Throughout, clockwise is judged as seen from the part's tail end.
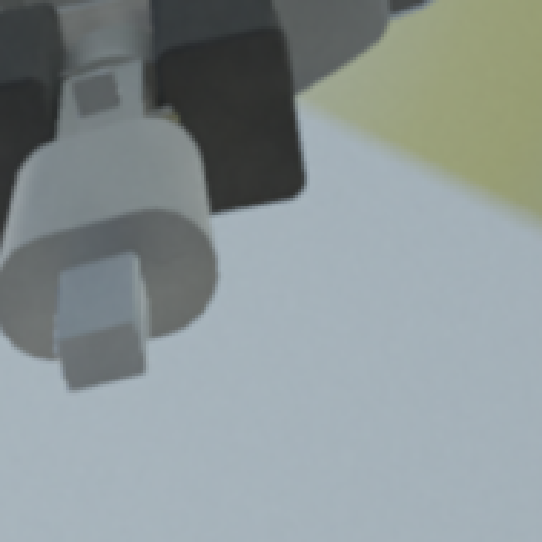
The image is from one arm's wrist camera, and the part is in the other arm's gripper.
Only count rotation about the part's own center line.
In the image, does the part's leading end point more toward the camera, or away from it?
toward
